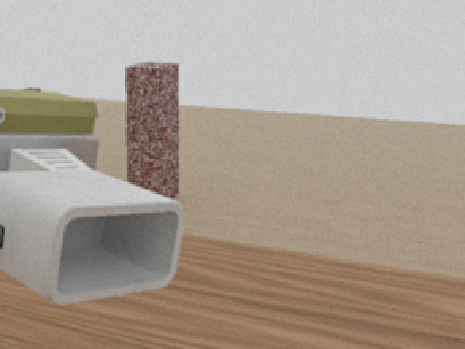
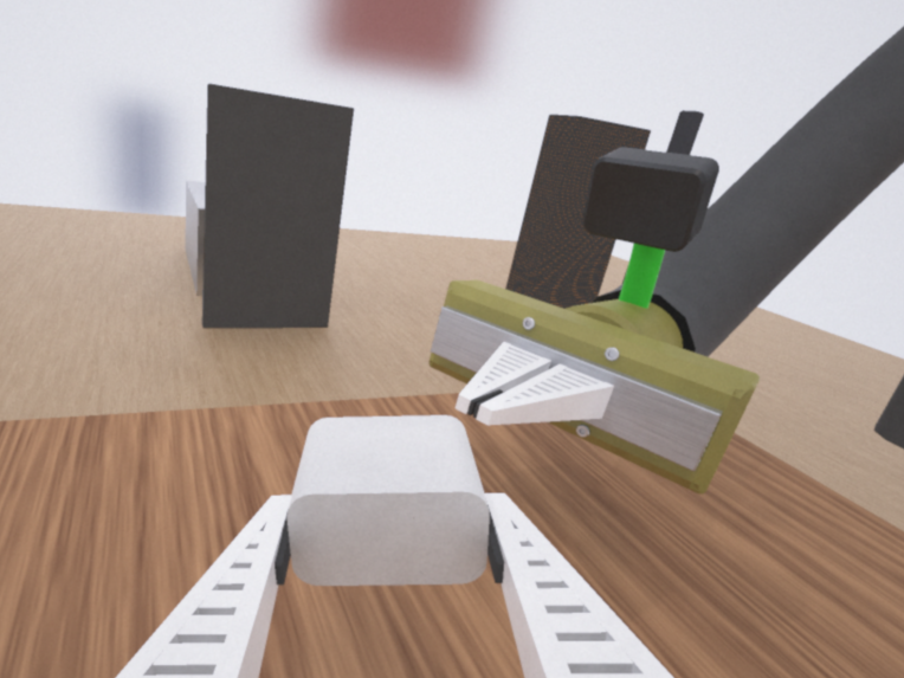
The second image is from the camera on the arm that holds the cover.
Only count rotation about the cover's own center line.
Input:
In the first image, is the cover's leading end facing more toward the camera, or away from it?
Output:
toward
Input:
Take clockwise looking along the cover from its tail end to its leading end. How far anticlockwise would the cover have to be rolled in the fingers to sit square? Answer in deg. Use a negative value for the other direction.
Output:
0
